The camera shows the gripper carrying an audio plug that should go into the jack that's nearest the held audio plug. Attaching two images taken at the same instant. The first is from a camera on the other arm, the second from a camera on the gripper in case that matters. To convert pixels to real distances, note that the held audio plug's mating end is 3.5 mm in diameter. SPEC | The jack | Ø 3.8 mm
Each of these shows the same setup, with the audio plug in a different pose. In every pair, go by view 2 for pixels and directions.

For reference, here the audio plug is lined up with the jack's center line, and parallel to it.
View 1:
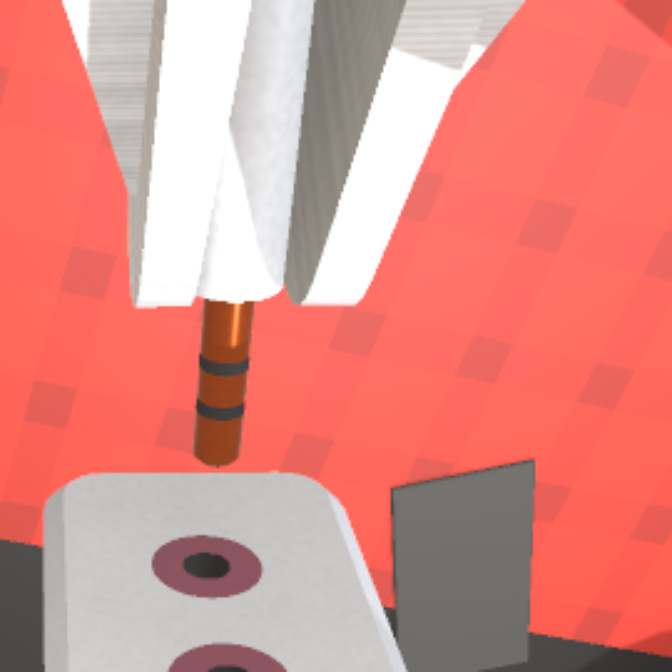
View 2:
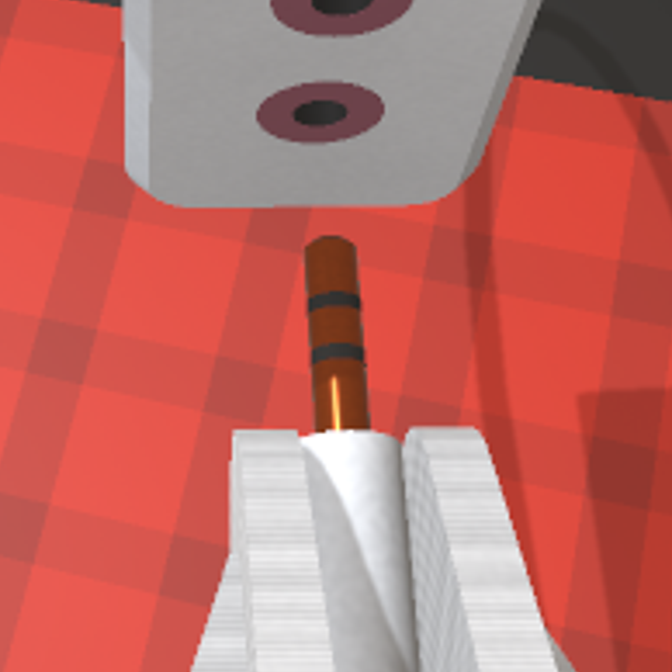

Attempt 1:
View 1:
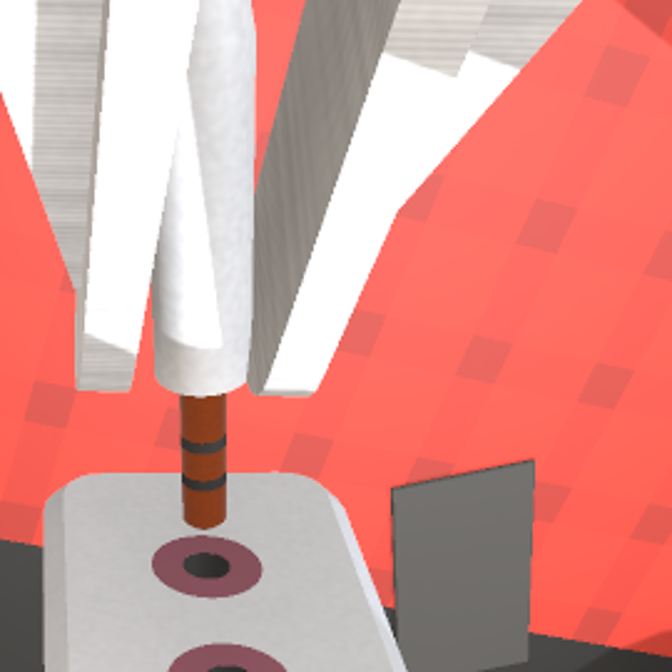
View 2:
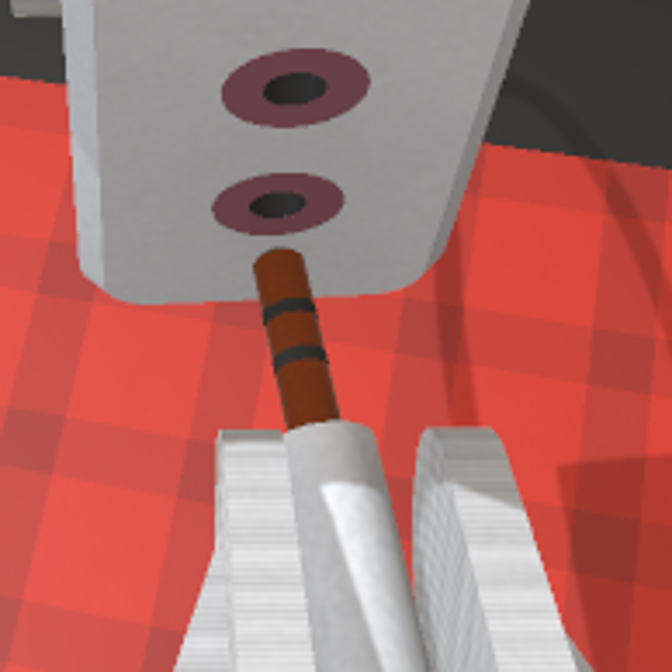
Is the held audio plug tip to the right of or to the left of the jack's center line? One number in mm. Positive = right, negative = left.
-0.4

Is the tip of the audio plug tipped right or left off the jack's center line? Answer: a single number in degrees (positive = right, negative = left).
-6
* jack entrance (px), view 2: (278, 204)
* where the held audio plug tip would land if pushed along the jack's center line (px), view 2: (273, 228)
